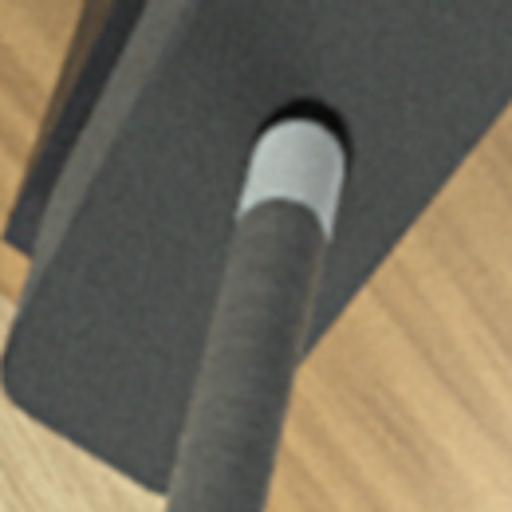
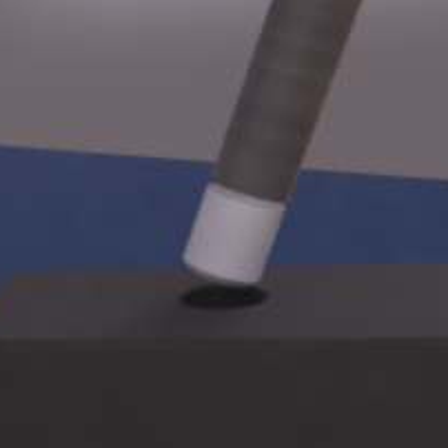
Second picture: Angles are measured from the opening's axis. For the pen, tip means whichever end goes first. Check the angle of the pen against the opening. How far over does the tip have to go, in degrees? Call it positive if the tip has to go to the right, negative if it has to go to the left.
+18°
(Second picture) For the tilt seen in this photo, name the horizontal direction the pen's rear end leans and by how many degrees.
Right, 18°
